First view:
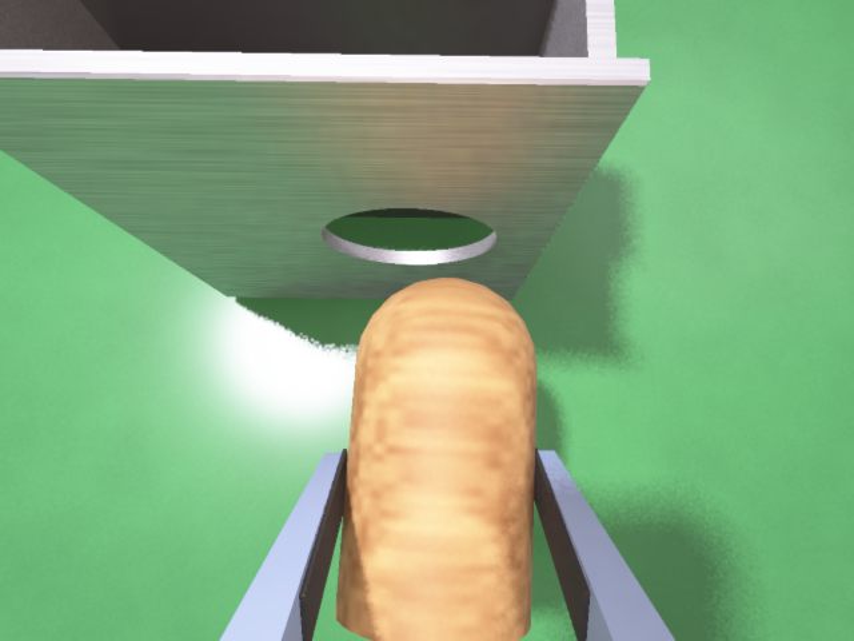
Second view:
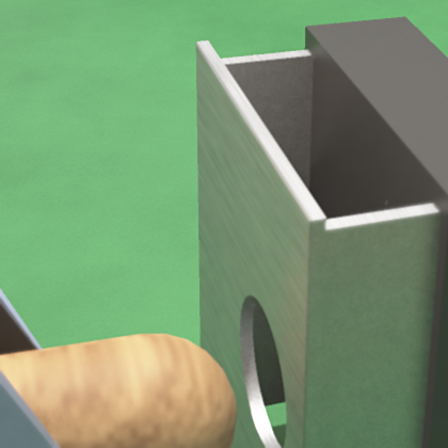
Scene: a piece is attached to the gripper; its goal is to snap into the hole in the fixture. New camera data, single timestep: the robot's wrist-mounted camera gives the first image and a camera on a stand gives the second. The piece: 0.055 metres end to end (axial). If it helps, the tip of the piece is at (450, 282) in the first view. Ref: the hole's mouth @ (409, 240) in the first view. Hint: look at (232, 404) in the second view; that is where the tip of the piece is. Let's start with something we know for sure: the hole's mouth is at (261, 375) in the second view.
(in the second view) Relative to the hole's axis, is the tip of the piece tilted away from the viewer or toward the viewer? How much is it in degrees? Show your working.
If it were straight, the piece would be seen about 78° from end-on
It's seen about 80° from end-on
Its tail end leans 80 - 78 = 2° away from the viewer, so its tip points toward the viewer
Final answer: 2° toward

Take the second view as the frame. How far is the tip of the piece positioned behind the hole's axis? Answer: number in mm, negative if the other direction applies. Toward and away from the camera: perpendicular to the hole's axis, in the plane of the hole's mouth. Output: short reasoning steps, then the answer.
The second view: tip at (232, 404), hole at (261, 375)
The first view: tip at (450, 282), hole at (409, 240)
Let g be the gap along the axis, d the offset away from the second view's camera, and s the offset downward in the second view
s ≈ 4.3 mm
In the second view it looks 6.2 mm out along the axis: 0.97 g + 0.23 d = 6.2
In the first view it looks 7.4 mm across the axis (right is positive): -0.74 d + 0.67 s = 7.4
Solving: g = 7.8 mm, d = -6.1 mm
Final answer: -6.1
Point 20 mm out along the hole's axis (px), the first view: (407, 350)
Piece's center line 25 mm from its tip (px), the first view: (442, 424)
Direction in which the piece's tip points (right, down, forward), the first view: [0.06, -0.98, 0.18]
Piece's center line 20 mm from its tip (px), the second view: (124, 423)
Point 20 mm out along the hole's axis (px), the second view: (159, 395)
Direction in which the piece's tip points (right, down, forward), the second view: [0.93, -0.10, 0.34]
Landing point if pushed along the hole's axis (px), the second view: (273, 396)
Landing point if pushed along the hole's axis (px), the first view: (450, 239)

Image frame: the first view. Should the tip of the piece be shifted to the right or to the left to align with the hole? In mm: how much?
7.4 mm left

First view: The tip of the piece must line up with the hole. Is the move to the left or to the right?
Left
